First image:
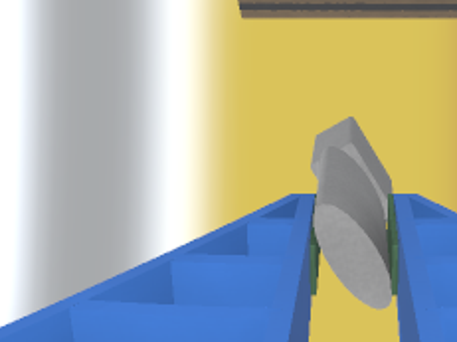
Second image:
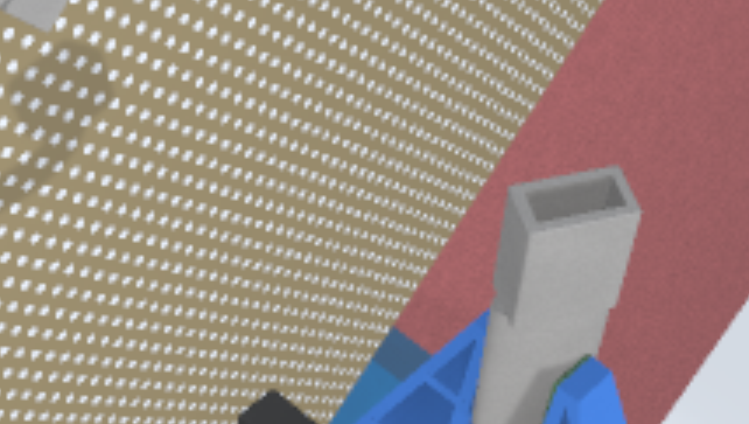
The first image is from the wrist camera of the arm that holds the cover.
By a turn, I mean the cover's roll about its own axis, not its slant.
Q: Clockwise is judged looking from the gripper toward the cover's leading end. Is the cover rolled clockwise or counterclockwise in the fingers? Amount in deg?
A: 30° counterclockwise
